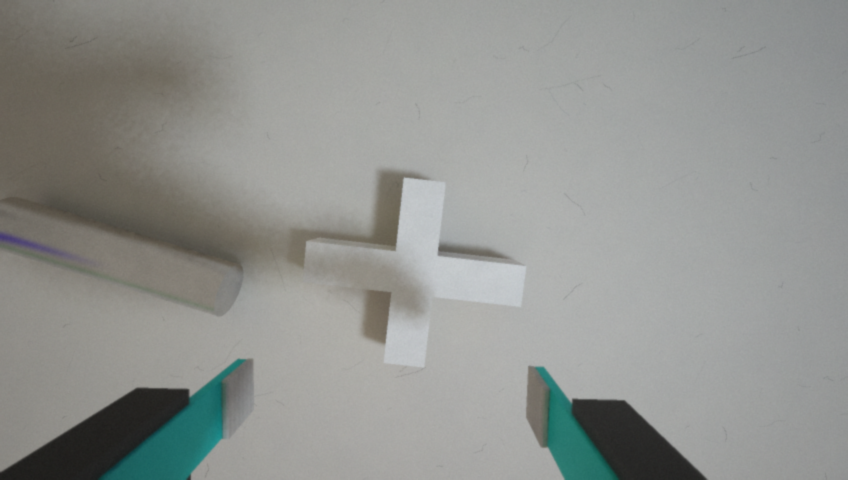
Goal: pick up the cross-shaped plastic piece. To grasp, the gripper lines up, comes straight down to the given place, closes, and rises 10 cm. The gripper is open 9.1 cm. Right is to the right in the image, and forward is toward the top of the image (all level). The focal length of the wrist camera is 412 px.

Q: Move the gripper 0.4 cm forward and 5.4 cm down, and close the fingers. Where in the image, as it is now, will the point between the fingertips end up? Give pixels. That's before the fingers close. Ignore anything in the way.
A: (400, 328)

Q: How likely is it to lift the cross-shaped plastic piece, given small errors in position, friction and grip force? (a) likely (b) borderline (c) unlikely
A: c

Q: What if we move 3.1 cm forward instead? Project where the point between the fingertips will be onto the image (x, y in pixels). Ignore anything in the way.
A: (389, 296)

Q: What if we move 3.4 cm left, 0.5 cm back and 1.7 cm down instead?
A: (304, 380)

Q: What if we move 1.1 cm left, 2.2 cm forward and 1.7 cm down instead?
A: (365, 310)
